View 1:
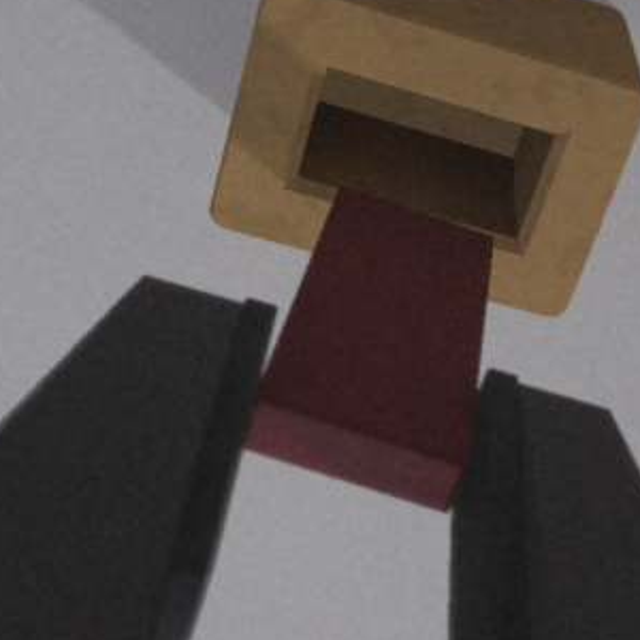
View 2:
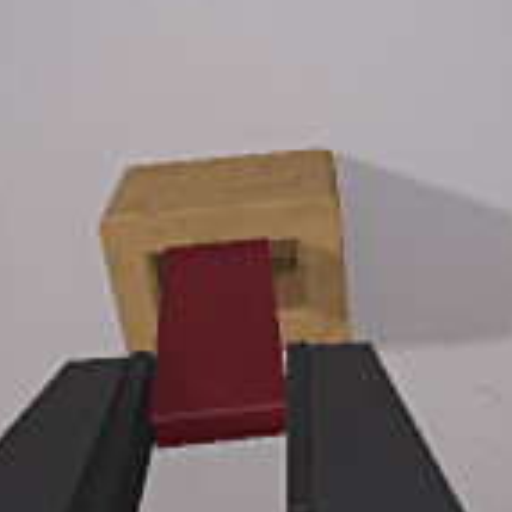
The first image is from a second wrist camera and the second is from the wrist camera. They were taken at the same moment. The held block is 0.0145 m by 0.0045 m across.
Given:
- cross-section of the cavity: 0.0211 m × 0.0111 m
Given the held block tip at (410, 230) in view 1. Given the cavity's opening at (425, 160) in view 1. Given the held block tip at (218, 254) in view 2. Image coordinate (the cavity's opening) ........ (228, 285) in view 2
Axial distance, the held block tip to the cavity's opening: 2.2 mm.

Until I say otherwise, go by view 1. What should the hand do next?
Swing the held block's back end 3° right and 4° away from the camera, pivoting on its tip. Shift the held block 6.1 mm toward the camera. Then guide it straight in.
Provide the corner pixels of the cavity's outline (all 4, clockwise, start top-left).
(326, 70), (556, 139), (517, 244), (295, 181)
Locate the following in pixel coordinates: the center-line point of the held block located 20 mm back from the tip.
(385, 329)
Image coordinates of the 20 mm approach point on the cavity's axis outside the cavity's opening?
(416, 266)
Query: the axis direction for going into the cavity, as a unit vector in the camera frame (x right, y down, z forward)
[-0.02, -0.50, 0.87]
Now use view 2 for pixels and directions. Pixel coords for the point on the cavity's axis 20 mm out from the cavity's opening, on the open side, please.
(218, 356)
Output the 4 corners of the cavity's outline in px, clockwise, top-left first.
(151, 258), (295, 244), (303, 311), (164, 323)
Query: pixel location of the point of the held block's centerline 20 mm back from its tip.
(219, 331)
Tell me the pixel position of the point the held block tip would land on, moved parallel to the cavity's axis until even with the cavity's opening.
(219, 248)
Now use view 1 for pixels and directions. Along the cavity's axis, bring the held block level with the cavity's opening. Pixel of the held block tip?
(411, 220)
